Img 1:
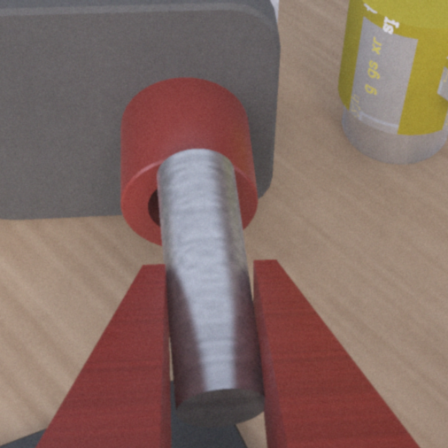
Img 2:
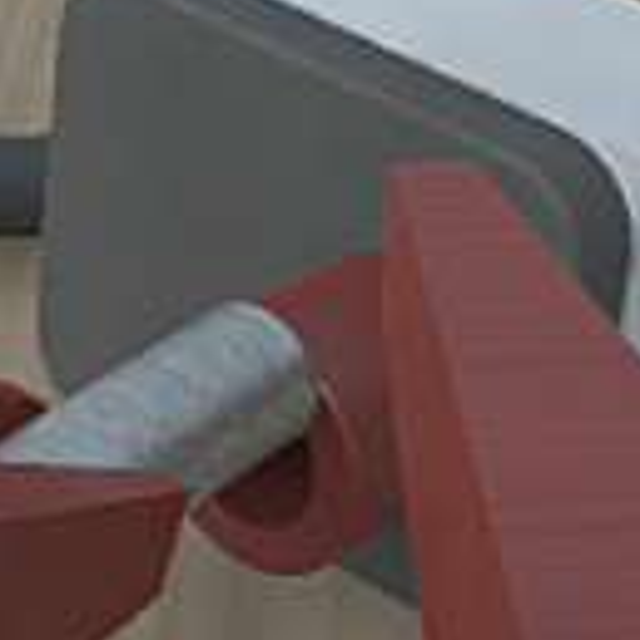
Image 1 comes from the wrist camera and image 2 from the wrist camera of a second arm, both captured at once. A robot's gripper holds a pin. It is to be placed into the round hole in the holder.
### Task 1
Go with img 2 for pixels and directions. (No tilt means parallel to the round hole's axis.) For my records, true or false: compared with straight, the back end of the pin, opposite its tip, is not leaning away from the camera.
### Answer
False
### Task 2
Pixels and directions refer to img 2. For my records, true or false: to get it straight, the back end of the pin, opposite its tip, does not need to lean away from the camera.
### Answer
True
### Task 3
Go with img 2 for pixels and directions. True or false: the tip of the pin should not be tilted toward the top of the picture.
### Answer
True
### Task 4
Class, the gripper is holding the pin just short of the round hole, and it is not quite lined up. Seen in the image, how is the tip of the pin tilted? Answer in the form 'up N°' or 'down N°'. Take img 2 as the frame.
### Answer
up 5°
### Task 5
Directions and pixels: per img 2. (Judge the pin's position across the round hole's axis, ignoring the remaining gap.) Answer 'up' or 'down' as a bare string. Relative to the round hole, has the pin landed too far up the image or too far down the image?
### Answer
up
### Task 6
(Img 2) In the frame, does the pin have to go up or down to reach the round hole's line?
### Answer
It has to go down in the frame.
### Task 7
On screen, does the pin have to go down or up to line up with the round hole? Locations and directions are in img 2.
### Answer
Down
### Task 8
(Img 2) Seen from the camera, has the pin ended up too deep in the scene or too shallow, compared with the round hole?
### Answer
Too shallow
